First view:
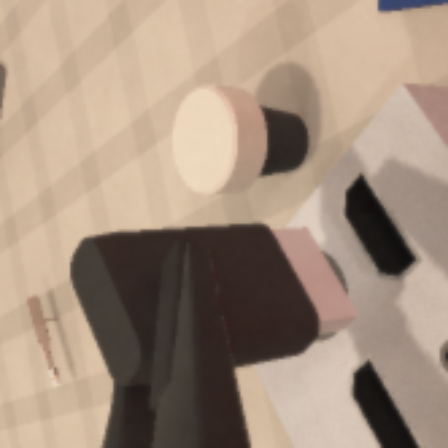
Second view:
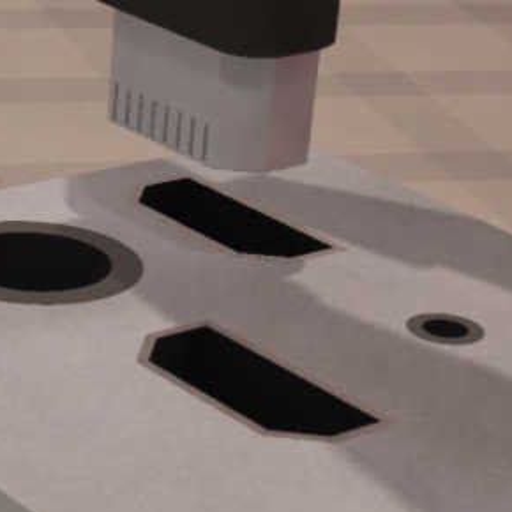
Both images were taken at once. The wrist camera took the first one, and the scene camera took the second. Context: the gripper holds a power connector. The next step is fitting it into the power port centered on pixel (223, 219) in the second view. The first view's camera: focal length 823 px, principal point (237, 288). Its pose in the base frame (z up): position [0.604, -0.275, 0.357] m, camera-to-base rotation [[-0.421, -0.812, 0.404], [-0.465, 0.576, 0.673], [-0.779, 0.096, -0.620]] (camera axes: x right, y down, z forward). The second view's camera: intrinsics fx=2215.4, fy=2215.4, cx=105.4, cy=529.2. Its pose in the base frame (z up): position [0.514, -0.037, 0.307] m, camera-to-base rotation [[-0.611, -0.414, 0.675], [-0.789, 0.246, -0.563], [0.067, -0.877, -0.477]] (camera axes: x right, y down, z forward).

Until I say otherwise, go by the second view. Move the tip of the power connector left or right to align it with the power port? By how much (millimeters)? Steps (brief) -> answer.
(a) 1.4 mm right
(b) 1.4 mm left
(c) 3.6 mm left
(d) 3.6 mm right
Tip at (193, 137), power port at (223, 219)
Gap along the axis ≈ 11.7 mm
Pushed straight in, it lands at (183, 253)
Its miss has a component of 36.4 px left
Scale that way ≈ 10.11 px/mm
Offset = 36.4 / 10.11 = 3.6 mm
=> d
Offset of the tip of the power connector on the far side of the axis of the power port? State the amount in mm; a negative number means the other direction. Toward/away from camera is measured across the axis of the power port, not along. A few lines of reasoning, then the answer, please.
The second view: tip at (193, 137), power port at (223, 219)
The first view: tip at (321, 282), power port at (374, 229)
Let g be the gap along the axis, d the offset away from the second view's camera, and s the offset to the right in the second view
s ≈ -3.6 mm
In the second view it looks 7.4 mm out along the axis: 0.94 g + 0.35 d = 7.4
In the first view it looks 10.0 mm across the axis (down is positive): -0.99 d + 0.11 s = 10.0
Solving: g = 11.8 mm, d = -10.5 mm
=> -10.5
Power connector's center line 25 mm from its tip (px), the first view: (224, 295)
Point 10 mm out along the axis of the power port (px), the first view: (341, 231)
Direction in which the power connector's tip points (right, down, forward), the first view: [0.78, -0.10, 0.62]
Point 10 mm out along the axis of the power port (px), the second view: (232, 124)
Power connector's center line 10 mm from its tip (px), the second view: (203, 33)
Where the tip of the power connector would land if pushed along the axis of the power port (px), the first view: (361, 277)
